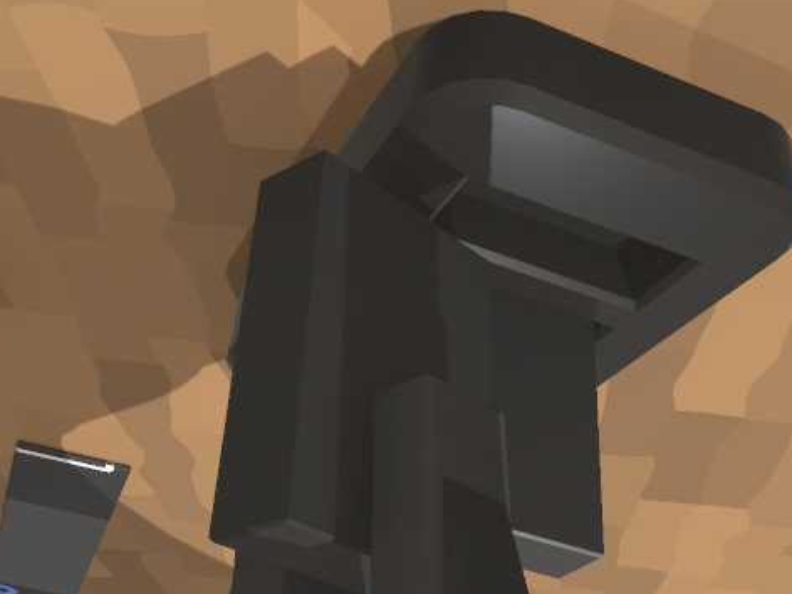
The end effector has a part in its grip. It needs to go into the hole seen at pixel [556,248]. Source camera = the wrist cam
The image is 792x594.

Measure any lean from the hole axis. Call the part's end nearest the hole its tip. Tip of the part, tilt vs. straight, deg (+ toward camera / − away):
3°

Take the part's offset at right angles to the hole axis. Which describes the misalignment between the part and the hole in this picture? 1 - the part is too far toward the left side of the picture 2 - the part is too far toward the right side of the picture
1

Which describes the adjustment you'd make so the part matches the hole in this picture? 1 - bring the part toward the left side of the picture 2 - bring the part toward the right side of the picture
2

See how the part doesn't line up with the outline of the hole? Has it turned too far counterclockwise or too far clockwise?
clockwise

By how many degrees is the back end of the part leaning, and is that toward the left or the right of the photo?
3°, toward the right.

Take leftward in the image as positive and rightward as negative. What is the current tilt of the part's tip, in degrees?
3°

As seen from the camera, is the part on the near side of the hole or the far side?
near

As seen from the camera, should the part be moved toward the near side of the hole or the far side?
far
